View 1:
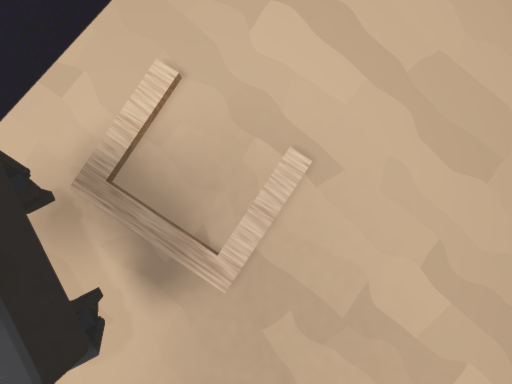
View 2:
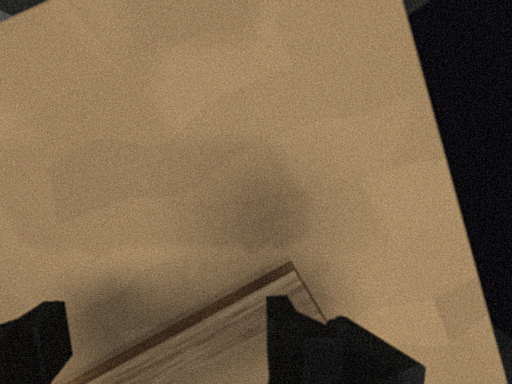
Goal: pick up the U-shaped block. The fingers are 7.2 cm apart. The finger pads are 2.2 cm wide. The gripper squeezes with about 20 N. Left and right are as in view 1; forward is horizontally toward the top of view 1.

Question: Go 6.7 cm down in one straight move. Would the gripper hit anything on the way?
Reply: Yes.
